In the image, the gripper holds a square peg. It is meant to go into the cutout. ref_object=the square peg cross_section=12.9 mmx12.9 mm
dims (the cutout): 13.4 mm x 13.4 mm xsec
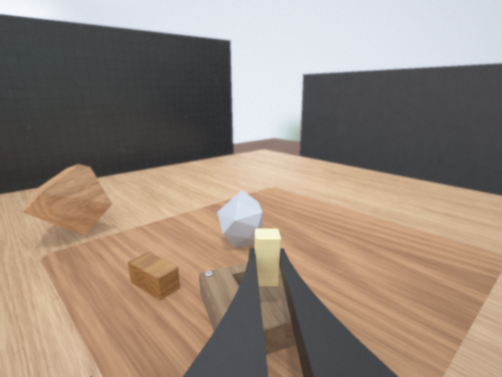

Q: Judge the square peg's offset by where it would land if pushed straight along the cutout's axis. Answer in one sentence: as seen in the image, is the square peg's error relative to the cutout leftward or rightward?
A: Its error is rightward.
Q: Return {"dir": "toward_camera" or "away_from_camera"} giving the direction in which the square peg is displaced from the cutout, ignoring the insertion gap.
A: {"dir": "toward_camera"}
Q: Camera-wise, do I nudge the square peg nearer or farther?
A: farther
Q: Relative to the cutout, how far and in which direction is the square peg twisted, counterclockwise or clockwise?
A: It's twisted 19° clockwise.
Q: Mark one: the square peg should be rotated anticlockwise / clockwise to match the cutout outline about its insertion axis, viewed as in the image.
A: anticlockwise
